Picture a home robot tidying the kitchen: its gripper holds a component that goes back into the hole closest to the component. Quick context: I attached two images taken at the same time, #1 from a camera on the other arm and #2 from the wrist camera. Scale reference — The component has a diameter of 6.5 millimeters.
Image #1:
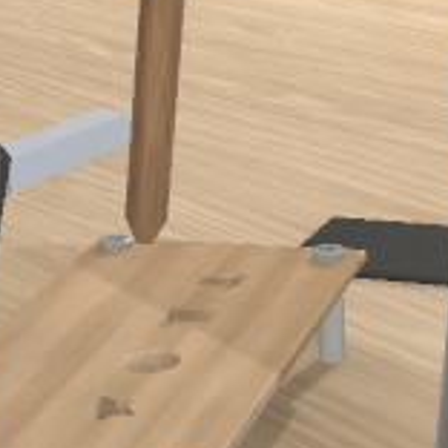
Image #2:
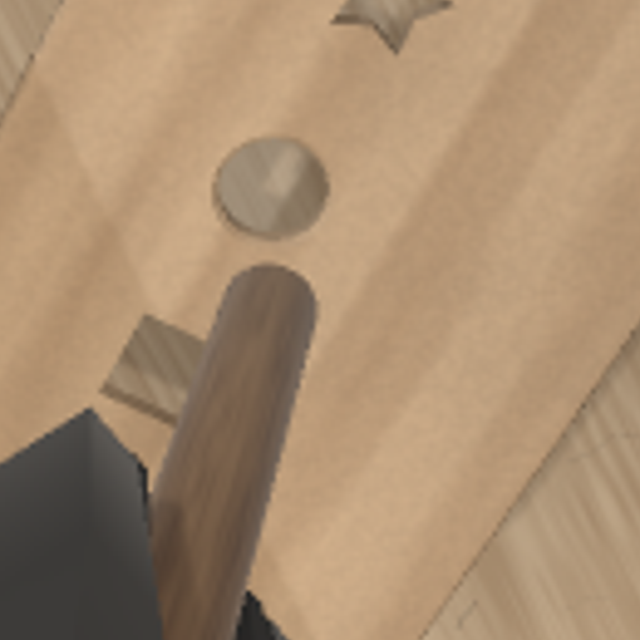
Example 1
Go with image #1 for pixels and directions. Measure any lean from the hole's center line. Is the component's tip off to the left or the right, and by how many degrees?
The left, 8.2°
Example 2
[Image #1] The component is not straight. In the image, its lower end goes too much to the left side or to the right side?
left
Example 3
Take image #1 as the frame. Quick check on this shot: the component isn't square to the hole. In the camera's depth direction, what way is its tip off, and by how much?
Away from the camera, 4.0°
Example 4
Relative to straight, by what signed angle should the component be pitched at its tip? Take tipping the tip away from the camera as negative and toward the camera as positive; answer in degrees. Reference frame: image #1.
+4.0°
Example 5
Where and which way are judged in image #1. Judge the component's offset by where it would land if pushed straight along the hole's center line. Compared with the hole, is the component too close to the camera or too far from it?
Too close
